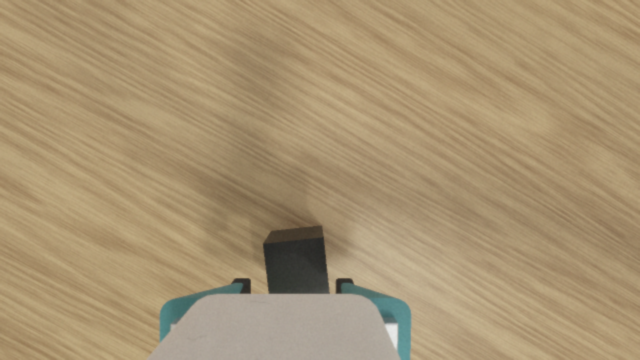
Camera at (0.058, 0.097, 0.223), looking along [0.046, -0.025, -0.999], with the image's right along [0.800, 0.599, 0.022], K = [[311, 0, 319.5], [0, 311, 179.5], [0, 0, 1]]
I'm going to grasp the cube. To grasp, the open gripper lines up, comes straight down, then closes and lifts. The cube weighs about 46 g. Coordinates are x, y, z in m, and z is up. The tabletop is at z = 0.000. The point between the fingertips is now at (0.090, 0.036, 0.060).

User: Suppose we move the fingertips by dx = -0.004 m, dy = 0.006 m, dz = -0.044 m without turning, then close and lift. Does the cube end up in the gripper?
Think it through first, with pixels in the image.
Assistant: Open fingertips: (264, 255) and (331, 255)
Their height above the table: 0.016 m
Way in: clear.
The fingers overlap it by 0.022 m from their tips.
Width at the pads: 0.038 m
Once gripped, the pads press on it about 5° from head-on.
Weight: about 46 g
Center of mass: (298, 261), 0.003 m horizontally from the middle of where it's gripped
The pads can hold that.
Answer: Yes.

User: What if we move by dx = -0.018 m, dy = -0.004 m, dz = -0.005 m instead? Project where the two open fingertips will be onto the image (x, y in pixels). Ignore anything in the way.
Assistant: (222, 275) and (305, 275)

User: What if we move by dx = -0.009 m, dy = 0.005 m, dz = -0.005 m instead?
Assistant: (245, 271) and (327, 271)

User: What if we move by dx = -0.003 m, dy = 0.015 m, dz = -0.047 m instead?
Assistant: (274, 243) and (340, 243)

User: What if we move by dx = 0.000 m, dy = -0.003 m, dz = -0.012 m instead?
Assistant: (252, 287) and (331, 287)

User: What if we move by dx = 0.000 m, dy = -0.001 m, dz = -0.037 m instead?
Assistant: (261, 270) and (330, 270)

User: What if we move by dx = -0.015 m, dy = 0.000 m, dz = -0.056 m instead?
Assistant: (249, 247) and (312, 247)

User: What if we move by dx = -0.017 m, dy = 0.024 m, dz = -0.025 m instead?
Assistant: (260, 228) and (334, 228)
